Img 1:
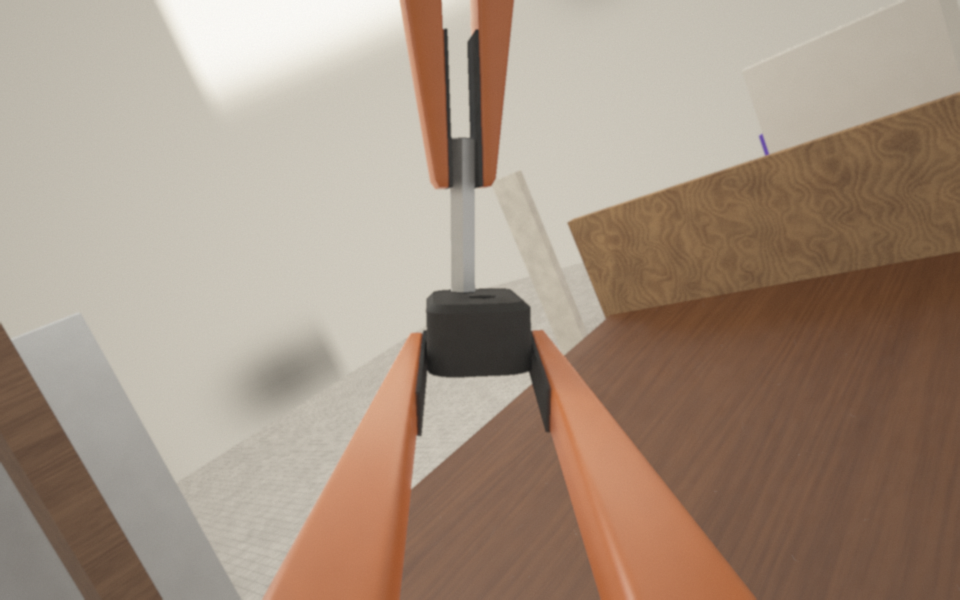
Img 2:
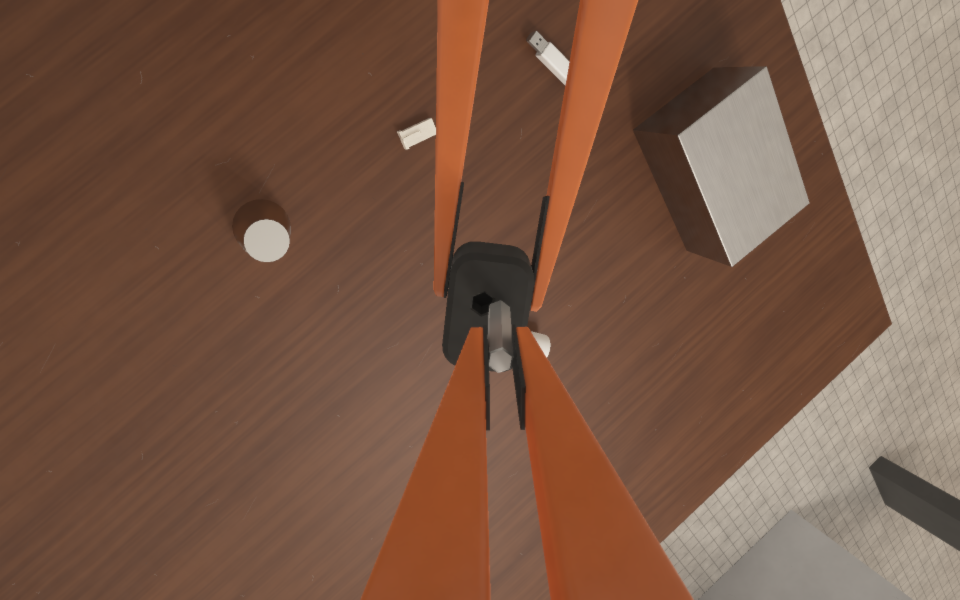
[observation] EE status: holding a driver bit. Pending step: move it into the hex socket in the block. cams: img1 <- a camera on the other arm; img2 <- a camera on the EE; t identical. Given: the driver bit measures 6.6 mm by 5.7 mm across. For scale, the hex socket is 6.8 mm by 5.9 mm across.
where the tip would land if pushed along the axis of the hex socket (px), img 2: (498, 309)
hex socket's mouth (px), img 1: (483, 296)
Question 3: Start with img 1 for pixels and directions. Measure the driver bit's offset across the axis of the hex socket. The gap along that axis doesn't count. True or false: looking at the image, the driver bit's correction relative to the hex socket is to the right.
True
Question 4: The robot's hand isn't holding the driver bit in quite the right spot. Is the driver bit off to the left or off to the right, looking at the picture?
It's off to the left.
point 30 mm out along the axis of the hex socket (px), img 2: (483, 343)
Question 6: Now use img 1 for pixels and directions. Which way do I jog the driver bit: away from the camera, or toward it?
toward
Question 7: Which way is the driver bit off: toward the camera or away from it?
Away from the camera, 0.7 mm.
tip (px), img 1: (463, 292)
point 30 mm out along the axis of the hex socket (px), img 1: (480, 169)
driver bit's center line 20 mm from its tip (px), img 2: (499, 335)
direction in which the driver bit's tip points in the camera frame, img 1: [0.00, 0.99, 0.13]
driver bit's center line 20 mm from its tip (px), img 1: (462, 207)
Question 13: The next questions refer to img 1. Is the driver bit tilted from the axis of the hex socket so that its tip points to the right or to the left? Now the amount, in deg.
1° left
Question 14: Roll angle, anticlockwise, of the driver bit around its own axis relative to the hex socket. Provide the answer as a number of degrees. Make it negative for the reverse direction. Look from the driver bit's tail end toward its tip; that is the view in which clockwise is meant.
-2
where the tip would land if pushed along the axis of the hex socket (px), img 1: (463, 296)
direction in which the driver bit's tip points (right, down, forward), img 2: [0.02, -0.31, 0.95]
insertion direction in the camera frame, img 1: [0.02, 0.99, 0.13]
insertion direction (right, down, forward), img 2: [0.00, -0.31, 0.95]
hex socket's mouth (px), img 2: (482, 303)
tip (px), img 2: (499, 310)
